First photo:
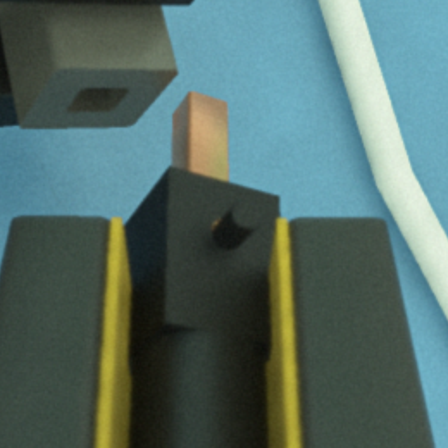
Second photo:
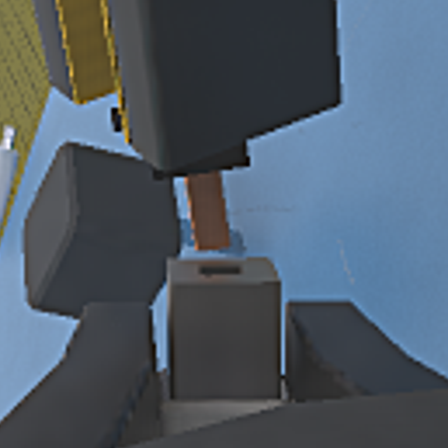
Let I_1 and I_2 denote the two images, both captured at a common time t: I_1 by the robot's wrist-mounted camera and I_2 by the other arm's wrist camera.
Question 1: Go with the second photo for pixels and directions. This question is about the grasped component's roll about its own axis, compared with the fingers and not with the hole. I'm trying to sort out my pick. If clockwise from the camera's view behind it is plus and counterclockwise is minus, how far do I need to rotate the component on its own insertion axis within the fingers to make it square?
-25.1°

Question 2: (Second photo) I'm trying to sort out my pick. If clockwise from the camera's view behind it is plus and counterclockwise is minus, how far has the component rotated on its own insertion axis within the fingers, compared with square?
25.1°

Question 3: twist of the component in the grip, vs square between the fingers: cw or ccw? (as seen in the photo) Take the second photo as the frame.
cw

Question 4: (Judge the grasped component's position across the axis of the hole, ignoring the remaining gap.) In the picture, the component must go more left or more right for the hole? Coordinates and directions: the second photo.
More right

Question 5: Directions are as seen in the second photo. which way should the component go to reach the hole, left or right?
right

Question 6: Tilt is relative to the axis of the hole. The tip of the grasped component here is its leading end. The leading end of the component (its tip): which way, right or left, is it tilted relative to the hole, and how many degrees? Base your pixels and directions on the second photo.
Right, 6.9°

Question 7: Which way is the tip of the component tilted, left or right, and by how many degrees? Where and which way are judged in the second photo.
Right, 6.9 degrees

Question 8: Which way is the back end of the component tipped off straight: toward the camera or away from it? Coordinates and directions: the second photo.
The back end is tipped toward the camera.

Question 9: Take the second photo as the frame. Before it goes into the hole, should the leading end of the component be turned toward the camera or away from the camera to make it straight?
toward

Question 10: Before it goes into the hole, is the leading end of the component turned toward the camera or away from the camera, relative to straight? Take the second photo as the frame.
away

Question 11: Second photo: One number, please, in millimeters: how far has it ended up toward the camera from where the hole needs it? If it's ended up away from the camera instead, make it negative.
-9.7 mm

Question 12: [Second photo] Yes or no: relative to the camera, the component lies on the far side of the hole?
Yes
